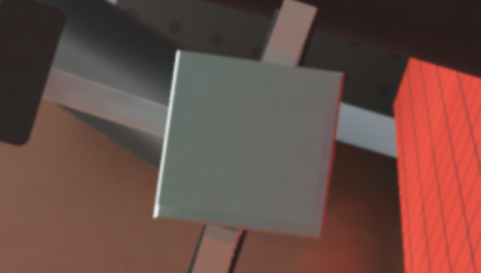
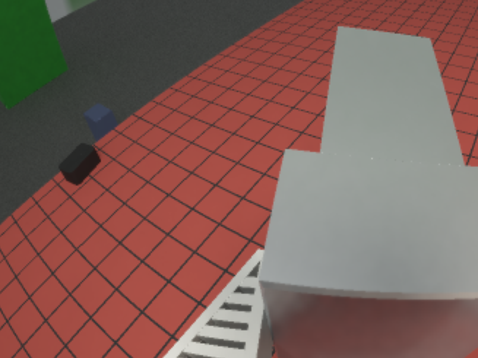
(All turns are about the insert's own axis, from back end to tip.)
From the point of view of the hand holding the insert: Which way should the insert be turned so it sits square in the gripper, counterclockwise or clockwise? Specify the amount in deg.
11° counterclockwise

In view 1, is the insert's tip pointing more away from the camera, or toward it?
Toward
